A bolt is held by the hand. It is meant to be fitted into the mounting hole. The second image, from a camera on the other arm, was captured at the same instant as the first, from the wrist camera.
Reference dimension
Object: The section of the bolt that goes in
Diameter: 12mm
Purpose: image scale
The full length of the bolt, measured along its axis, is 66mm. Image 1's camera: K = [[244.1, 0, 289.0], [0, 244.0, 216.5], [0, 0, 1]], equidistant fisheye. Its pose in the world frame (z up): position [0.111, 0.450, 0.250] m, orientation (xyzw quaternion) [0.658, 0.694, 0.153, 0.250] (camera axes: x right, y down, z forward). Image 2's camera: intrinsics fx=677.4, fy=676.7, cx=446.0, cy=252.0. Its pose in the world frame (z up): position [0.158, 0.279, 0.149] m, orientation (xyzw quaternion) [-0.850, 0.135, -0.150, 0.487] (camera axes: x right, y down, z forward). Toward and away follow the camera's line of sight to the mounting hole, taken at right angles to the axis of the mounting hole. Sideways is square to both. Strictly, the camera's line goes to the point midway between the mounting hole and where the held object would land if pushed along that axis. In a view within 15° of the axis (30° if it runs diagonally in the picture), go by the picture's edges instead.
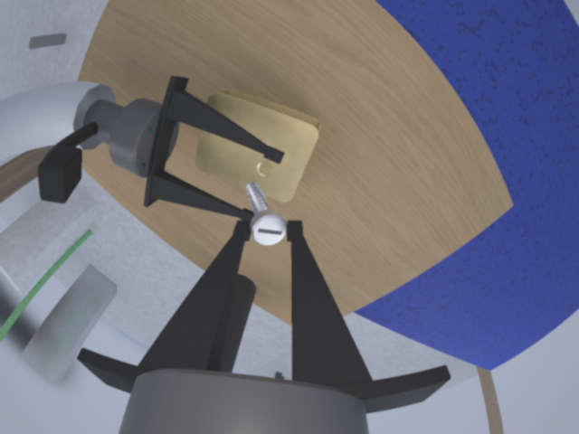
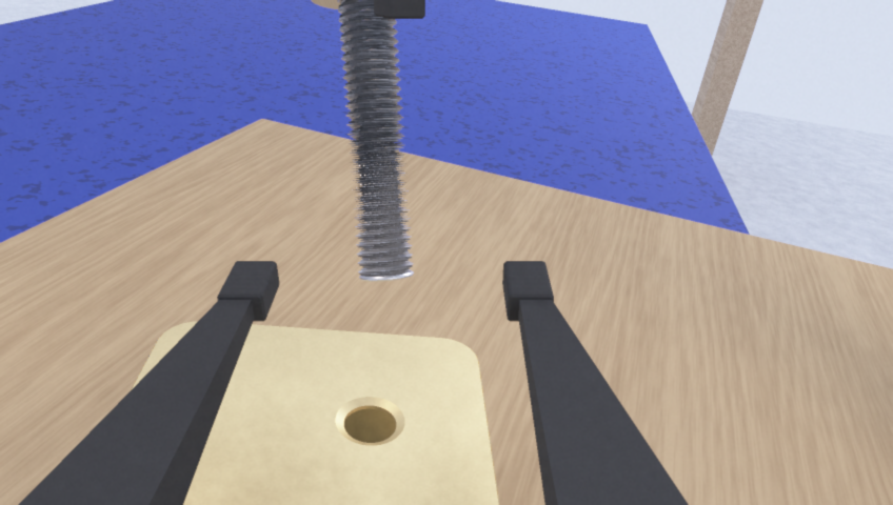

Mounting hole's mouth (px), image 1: [265, 169]
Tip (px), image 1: [252, 187]
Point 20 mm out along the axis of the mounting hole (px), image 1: [260, 177]
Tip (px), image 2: [386, 277]
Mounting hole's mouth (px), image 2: [370, 420]
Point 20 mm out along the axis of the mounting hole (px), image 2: [376, 354]
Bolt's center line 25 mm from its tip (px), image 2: [377, 158]
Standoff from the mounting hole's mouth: 4.14 cm
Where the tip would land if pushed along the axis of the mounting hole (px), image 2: [372, 423]
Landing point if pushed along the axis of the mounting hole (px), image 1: [264, 169]
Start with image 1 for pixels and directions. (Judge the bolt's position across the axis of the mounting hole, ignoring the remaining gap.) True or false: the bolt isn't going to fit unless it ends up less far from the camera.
True
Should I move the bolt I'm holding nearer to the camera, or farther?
I should move it nearer.
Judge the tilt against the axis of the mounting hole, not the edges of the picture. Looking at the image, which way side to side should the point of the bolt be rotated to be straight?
Right
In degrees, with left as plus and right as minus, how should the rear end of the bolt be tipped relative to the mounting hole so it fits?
+20.8°
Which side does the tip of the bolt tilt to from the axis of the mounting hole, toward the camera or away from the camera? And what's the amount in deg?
14.8° away
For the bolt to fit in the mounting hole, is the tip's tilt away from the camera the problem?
Yes
